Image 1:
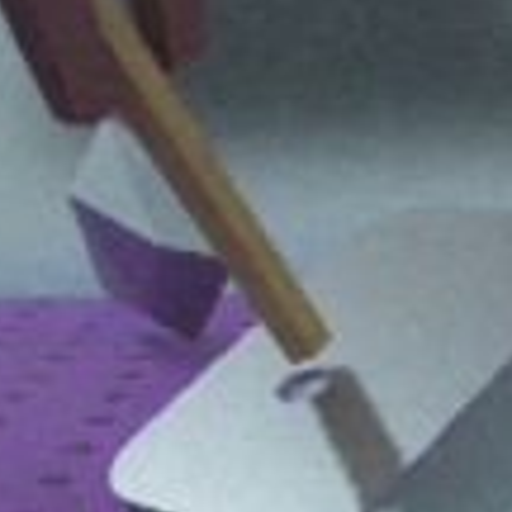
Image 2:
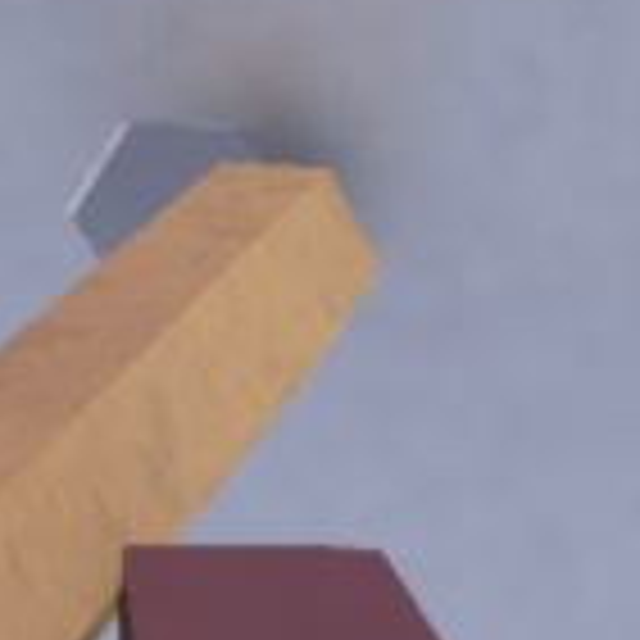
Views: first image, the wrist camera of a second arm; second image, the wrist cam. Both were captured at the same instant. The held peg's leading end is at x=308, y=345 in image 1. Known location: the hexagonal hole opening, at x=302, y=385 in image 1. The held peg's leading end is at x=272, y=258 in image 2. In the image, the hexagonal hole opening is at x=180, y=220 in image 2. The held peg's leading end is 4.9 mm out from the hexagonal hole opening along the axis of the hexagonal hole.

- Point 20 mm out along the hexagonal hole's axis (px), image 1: x=261, y=280
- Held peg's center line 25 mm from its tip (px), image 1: x=228, y=225
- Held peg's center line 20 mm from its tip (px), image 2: x=181, y=353
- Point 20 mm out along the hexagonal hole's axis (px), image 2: x=162, y=370
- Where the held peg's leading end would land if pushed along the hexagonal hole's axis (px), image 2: x=274, y=224
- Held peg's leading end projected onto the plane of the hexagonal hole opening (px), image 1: x=317, y=370
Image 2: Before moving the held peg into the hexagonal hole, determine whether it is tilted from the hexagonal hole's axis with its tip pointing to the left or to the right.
Right
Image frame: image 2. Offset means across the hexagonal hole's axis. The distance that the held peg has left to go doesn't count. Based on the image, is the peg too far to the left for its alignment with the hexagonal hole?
No
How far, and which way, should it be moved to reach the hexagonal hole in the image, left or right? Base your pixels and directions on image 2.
4 mm left
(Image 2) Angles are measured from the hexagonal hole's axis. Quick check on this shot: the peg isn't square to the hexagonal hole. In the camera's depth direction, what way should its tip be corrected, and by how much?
Toward the camera, 6°
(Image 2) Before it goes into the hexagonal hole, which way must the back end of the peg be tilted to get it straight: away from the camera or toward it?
The back end must be tilted 6° away from the camera.
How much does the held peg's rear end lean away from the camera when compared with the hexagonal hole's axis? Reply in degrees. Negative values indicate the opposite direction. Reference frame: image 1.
-1
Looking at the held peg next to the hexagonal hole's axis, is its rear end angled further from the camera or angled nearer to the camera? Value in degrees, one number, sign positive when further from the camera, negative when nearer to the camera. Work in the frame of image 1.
-1
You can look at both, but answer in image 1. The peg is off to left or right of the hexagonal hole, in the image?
Right
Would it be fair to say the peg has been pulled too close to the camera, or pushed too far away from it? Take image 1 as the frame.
pushed
